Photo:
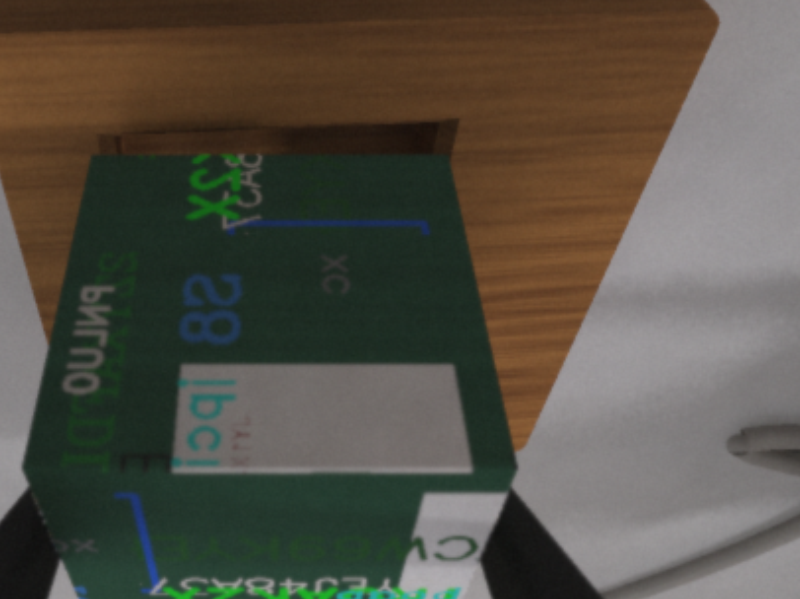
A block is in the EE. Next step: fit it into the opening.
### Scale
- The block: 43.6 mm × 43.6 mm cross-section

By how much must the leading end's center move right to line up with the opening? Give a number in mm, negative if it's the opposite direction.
1.4

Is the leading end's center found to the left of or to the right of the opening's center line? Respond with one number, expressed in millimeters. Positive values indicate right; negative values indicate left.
-1.4

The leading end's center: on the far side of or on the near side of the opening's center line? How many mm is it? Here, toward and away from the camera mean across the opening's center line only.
Near side, 6.1 mm

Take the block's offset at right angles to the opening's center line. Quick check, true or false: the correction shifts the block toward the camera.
False

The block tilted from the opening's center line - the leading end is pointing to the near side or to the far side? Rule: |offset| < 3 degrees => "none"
none

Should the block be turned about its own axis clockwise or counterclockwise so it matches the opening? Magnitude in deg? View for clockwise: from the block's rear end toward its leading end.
Clockwise, 1 degree

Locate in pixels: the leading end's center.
(269, 274)

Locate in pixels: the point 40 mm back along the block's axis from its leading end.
(269, 541)

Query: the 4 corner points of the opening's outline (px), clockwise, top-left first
(113, 145), (443, 130), (399, 335), (144, 351)

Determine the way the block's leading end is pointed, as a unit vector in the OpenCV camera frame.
[0.00, -0.74, 0.67]

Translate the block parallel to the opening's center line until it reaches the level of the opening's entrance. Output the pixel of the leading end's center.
(263, 226)
